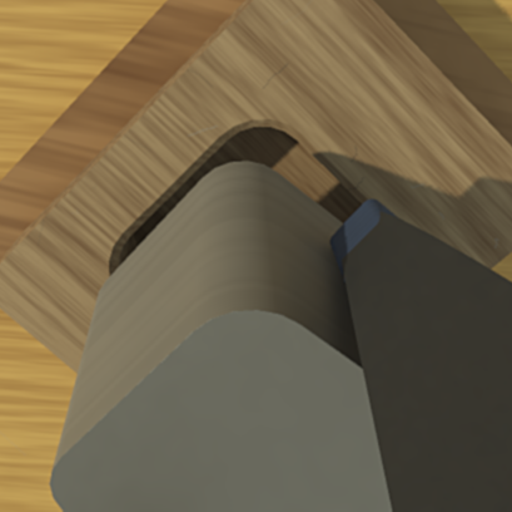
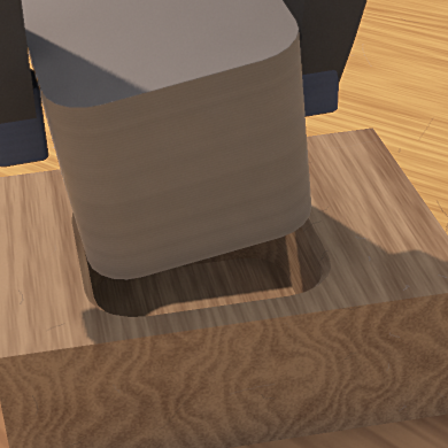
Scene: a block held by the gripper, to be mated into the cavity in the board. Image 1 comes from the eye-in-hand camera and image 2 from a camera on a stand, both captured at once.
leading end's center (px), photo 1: [250, 300]
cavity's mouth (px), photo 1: [261, 270]
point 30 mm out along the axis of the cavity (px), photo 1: [266, 346]
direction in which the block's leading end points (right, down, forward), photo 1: [0.02, -0.45, 0.89]
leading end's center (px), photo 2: [181, 187]
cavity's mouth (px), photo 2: [195, 238]
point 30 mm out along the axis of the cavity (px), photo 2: [188, 109]
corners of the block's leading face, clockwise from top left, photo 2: [55, 154], [254, 99], [324, 225], [96, 290]
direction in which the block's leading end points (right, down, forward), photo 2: [0.16, 0.68, 0.71]
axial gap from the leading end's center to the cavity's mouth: 12.1 mm
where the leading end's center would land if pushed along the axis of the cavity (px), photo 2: [184, 237]
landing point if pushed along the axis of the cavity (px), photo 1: [249, 273]
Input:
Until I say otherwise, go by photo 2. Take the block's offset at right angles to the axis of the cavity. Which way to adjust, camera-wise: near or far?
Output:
Near.
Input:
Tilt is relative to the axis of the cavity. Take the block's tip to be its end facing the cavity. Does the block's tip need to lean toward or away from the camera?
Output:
It needs to lean toward the camera.
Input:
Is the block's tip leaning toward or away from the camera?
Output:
It's leaning away from the camera.
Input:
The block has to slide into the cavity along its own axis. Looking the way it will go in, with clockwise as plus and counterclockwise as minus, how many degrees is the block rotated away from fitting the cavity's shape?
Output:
-3.9°
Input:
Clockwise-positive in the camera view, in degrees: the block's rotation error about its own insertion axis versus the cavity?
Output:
-3.9°
